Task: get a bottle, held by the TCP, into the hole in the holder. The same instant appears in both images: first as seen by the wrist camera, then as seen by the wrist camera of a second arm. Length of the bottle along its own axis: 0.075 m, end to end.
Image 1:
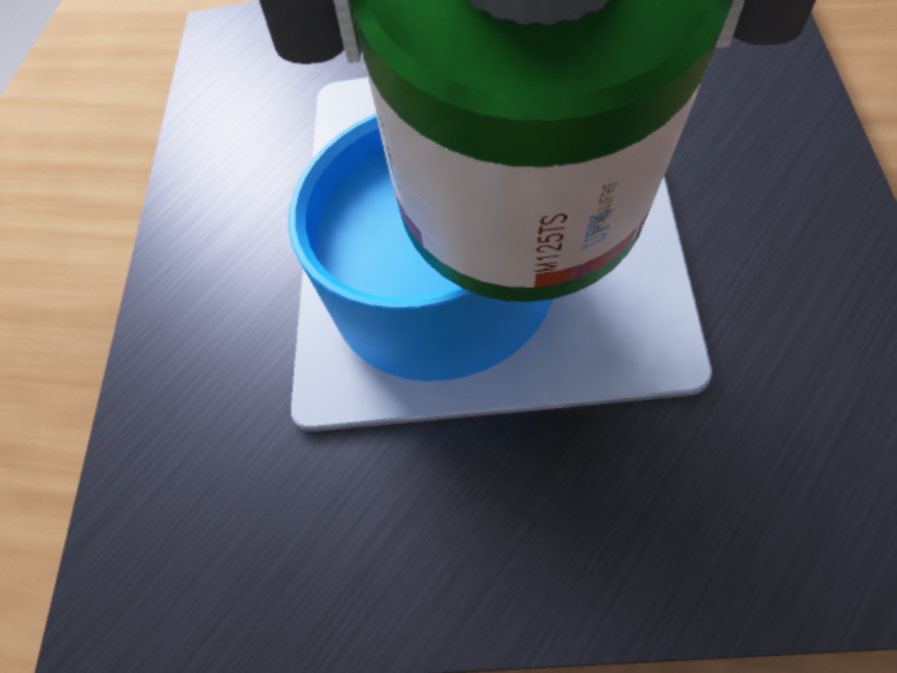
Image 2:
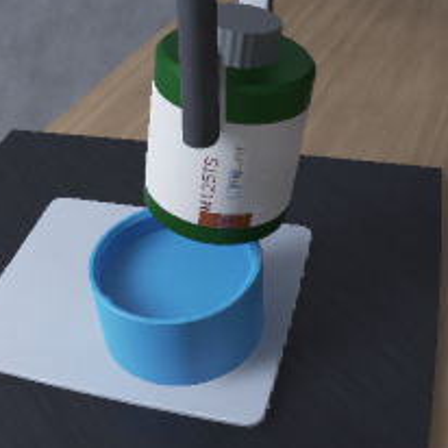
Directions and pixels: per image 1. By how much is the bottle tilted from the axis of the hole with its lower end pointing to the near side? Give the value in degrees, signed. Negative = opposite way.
-10

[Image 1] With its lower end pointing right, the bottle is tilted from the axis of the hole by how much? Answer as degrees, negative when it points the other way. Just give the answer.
-4

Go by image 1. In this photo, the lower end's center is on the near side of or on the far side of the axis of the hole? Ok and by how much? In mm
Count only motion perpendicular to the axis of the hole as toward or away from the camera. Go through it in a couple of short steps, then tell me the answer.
Image 1: lower end at (521, 191), hole at (416, 194)
Image 2: lower end at (215, 202), hole at (174, 257)
Let g be the gap along the axis, d the offset away from image 1's camera, and s the offset to the right in image 1
s ≈ 23.6 mm
In image 1 it looks -5.8 mm out along the axis: 0.68 g + 0.73 d - 0.07 s = -5.8
In image 2 it looks 18.5 mm across the axis (right is positive): -0.96 d + 0.29 s = 18.5
Solving: g = 6.9 mm, d = -12.1 mm
Answer: Near side, 12.1 mm

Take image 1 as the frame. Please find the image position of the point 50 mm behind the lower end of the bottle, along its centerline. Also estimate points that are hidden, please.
(534, 18)

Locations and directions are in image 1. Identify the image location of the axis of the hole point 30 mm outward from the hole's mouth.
(387, 96)

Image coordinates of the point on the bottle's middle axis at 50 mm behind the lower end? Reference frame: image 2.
(232, 84)

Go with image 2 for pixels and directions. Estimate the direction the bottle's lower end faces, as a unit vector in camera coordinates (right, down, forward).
[-0.06, 0.83, 0.55]

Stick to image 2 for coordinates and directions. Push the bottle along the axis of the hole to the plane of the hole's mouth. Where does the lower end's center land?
(216, 216)

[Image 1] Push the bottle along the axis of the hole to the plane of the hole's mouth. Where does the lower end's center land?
(524, 212)
